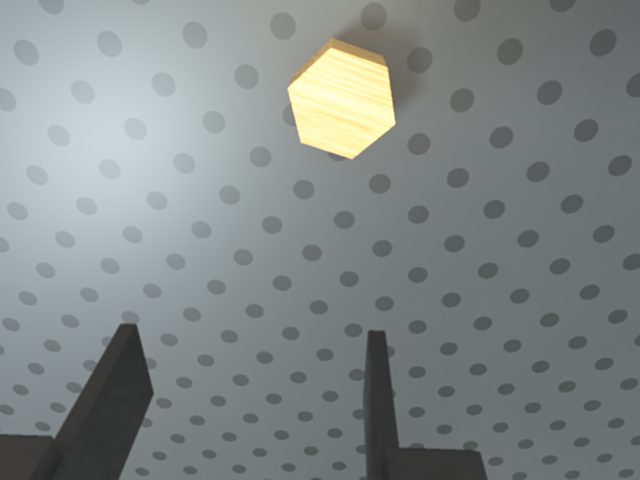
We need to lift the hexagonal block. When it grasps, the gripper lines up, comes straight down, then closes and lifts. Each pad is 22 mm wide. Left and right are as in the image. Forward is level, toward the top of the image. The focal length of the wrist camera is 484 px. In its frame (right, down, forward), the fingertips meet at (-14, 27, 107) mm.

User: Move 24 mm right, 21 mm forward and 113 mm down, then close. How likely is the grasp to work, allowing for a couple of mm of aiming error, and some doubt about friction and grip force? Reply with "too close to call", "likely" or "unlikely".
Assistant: too close to call
